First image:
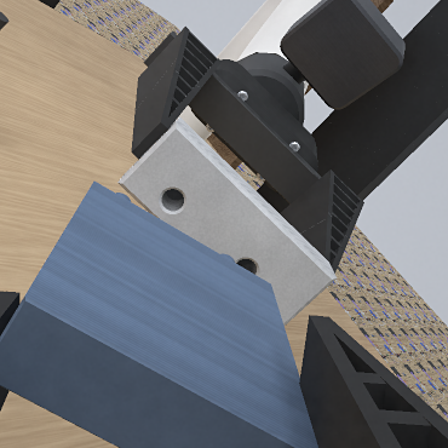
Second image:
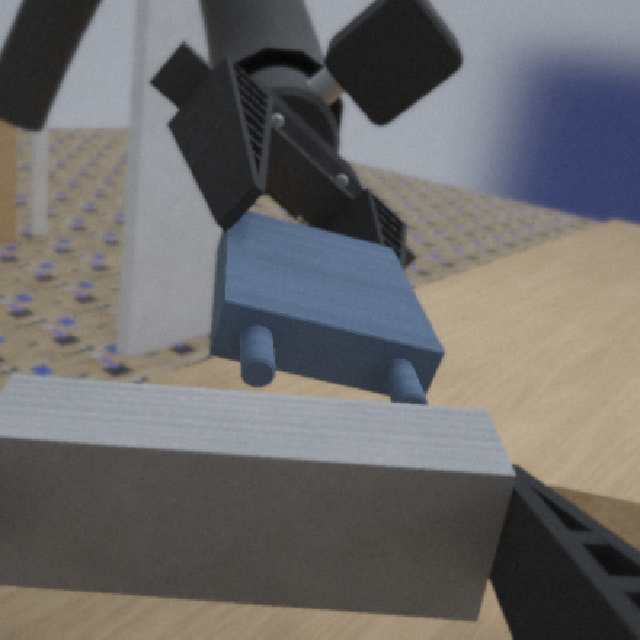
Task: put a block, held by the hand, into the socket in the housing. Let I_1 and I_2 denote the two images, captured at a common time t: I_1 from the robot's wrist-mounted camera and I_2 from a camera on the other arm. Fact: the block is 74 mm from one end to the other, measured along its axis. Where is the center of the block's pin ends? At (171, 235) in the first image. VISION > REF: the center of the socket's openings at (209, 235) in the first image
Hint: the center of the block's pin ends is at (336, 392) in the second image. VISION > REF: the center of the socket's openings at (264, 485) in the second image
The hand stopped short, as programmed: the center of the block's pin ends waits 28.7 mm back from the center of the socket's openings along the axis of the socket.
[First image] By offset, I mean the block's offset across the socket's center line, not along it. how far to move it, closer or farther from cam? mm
farther, 7.4 mm

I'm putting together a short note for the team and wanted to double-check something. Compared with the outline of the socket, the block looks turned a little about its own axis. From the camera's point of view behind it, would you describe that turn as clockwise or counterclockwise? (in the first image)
Counterclockwise

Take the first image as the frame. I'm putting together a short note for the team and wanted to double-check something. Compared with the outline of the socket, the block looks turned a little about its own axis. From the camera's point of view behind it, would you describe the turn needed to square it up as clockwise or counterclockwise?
Clockwise

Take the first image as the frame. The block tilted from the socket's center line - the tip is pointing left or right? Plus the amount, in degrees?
3.6° left

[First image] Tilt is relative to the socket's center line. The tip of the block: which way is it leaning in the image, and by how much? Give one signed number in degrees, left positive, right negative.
3.6°

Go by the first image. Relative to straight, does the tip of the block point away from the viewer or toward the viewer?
toward

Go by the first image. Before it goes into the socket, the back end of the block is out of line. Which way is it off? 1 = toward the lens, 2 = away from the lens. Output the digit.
2

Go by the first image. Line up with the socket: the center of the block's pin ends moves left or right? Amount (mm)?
10.6 mm right

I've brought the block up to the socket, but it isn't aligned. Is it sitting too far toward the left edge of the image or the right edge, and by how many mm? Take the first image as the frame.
The left edge, 10.6 mm

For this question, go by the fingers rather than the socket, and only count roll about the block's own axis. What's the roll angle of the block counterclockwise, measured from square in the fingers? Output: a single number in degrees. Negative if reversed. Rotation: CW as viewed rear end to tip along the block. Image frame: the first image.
-26.7
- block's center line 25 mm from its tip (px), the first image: (167, 274)
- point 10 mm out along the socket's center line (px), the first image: (208, 246)
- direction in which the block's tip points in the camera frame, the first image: [-0.01, -0.22, 0.98]
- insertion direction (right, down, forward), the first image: [0.04, -0.17, 0.98]
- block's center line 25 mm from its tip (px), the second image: (322, 330)
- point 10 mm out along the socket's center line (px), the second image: (266, 446)
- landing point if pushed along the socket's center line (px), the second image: (345, 491)
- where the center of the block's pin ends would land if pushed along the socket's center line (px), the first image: (179, 207)
